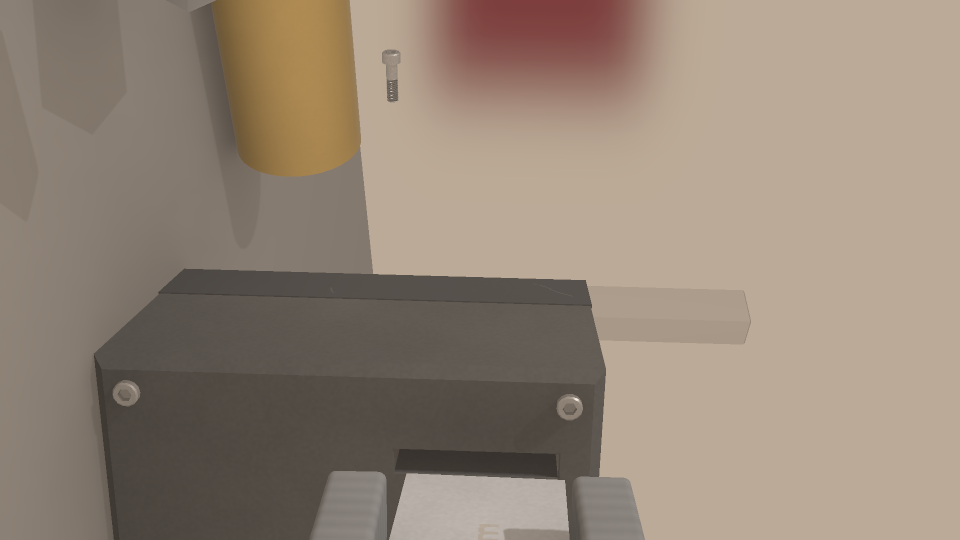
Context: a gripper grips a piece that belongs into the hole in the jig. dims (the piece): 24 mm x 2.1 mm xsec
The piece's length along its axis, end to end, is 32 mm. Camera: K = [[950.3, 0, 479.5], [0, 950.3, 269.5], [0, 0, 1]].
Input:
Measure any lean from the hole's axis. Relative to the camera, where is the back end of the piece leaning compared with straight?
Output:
Toward the camera
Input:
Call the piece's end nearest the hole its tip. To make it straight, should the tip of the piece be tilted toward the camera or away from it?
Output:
The tip should be tilted 2° toward the camera.
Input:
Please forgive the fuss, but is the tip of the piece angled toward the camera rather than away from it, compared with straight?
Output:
No
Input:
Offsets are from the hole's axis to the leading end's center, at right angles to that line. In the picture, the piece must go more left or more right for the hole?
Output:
More left
